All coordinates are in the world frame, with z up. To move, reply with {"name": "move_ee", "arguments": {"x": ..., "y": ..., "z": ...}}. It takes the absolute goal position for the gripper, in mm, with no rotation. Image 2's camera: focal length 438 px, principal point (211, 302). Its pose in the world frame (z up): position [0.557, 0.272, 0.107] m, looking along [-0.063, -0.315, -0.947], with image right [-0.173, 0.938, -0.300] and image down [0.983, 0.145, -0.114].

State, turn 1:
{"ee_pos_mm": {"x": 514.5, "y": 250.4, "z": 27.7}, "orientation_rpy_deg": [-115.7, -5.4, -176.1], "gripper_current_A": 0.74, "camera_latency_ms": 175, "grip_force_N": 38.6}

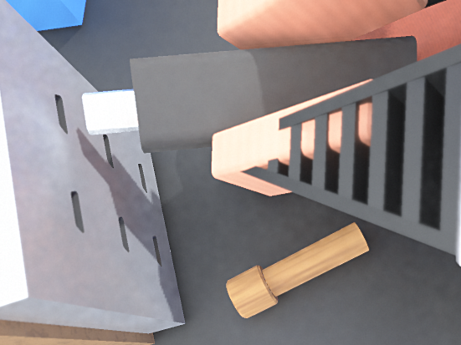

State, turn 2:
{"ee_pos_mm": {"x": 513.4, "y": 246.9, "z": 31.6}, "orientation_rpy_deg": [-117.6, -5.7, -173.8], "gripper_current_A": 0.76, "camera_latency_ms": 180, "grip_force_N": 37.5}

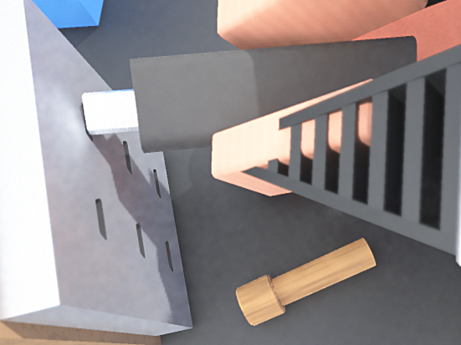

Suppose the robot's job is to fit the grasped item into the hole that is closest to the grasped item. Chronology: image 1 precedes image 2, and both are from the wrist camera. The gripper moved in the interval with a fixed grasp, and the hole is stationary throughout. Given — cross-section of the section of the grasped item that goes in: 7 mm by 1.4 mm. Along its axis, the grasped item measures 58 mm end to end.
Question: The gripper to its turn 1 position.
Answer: {"name": "move_ee", "arguments": {"x": 514.5, "y": 250.4, "z": 27.7}}

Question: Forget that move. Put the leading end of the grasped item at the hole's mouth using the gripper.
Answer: {"name": "move_ee", "arguments": {"x": 513.6, "y": 246.0, "z": 29.7}}
